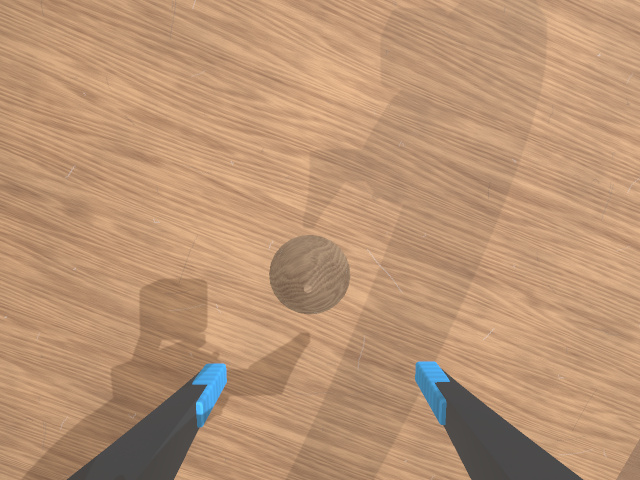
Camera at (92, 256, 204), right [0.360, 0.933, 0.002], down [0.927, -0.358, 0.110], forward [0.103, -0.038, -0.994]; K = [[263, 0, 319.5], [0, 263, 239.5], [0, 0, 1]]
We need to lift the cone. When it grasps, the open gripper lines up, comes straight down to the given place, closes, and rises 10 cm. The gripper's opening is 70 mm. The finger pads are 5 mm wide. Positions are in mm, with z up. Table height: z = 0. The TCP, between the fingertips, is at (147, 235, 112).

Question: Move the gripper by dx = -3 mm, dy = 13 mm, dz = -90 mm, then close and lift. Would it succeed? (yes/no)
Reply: no

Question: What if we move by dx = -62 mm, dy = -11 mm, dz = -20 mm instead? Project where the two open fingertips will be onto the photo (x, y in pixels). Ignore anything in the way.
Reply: (163, 226) and (327, 224)

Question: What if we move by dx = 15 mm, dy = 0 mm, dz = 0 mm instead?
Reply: (242, 407) and (427, 405)

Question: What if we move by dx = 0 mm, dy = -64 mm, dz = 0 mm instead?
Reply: (73, 429) and (257, 428)

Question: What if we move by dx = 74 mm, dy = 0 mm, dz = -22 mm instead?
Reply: (303, 478) and (447, 477)

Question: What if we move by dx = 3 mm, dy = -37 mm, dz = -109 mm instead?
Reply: (233, 307) and (322, 306)

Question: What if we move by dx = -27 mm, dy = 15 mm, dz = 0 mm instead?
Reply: (234, 292) and (429, 290)

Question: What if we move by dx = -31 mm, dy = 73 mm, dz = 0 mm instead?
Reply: (384, 225) and (584, 223)
